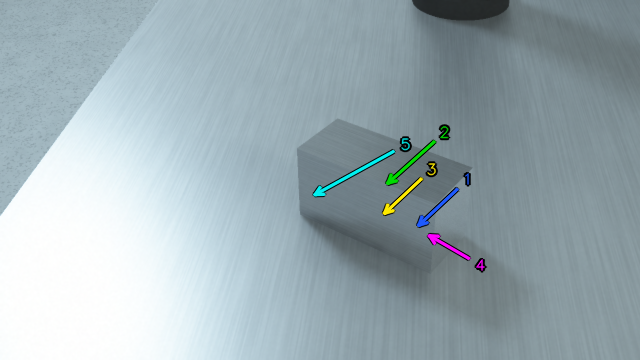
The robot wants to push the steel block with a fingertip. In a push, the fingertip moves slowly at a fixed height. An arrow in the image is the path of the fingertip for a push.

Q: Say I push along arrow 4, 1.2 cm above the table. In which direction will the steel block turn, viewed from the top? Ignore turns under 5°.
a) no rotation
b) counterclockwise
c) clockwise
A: a

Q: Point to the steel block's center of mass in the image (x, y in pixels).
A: [381, 192]
